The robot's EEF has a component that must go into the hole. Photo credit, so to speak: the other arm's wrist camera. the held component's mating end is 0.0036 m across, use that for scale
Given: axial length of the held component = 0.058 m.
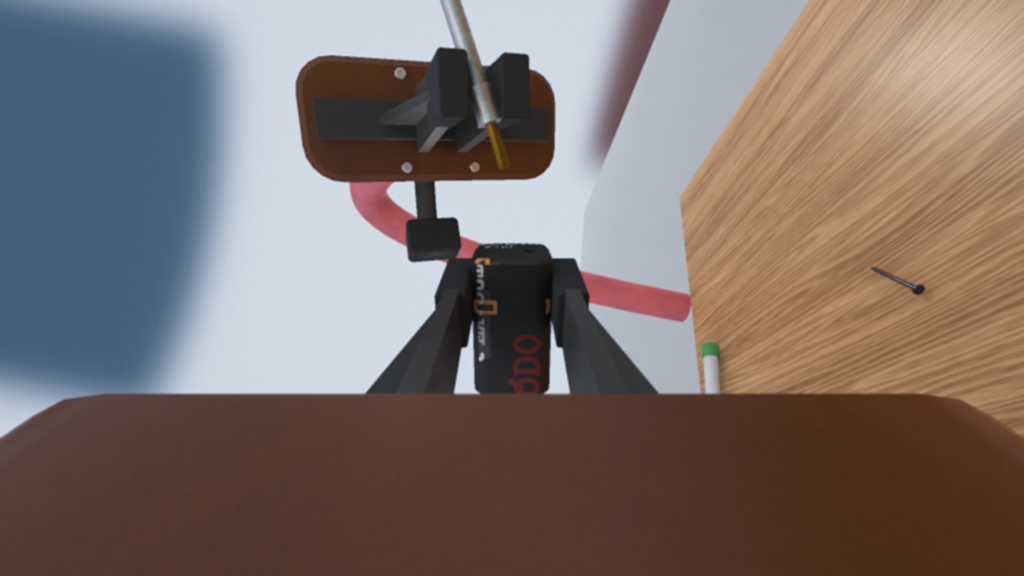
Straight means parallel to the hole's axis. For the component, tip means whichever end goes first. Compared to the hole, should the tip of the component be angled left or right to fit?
Left.
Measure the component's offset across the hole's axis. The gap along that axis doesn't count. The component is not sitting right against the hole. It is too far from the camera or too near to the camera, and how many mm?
Too far from the camera, by 3.5 mm.
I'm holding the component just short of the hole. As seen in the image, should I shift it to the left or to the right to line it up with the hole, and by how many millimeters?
To the right, 8.2 mm
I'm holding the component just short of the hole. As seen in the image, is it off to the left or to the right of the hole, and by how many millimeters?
To the left, 8.2 mm
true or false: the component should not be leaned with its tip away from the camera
false
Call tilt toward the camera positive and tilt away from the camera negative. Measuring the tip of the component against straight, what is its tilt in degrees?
+4°
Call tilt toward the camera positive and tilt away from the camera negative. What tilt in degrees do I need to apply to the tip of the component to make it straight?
-4°
